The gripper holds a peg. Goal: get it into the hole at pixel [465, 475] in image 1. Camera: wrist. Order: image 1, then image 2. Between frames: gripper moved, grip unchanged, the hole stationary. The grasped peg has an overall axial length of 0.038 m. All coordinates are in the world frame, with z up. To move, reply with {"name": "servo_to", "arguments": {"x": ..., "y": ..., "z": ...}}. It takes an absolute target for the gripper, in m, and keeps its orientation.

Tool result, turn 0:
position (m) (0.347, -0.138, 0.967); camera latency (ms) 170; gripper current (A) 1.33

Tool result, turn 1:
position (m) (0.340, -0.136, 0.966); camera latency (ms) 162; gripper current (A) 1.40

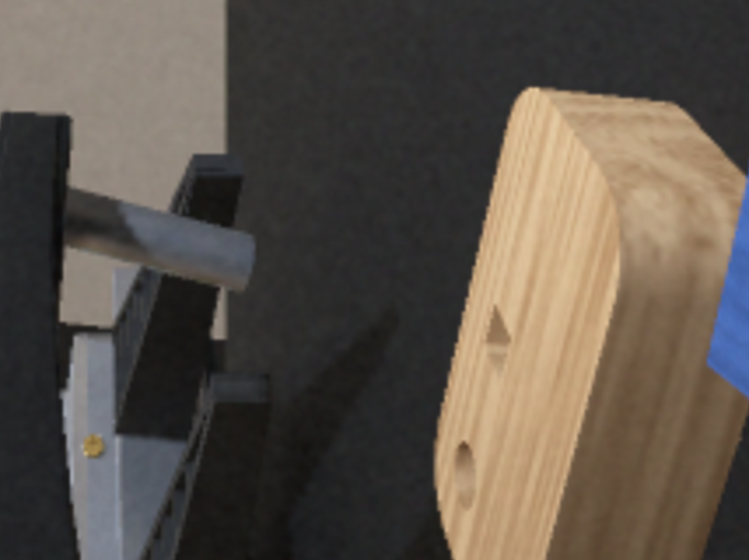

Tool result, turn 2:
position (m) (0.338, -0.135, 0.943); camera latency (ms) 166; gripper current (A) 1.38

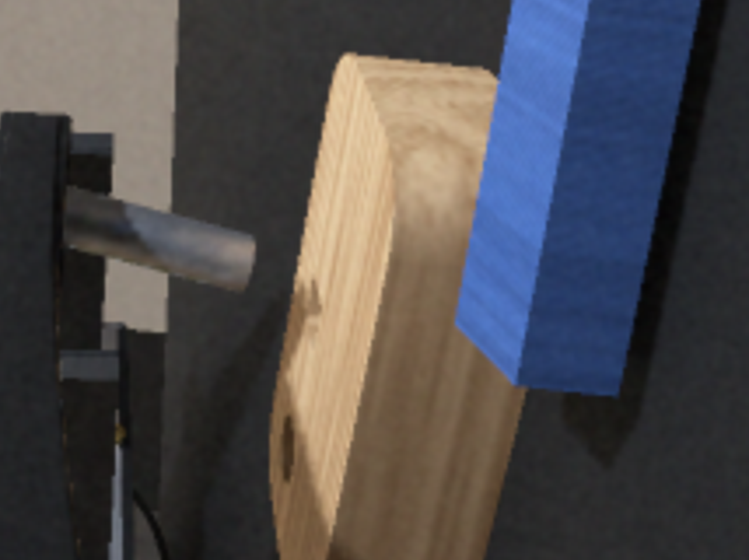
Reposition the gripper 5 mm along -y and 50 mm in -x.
{"name": "servo_to", "arguments": {"x": 0.288, "y": -0.140, "z": 0.943}}
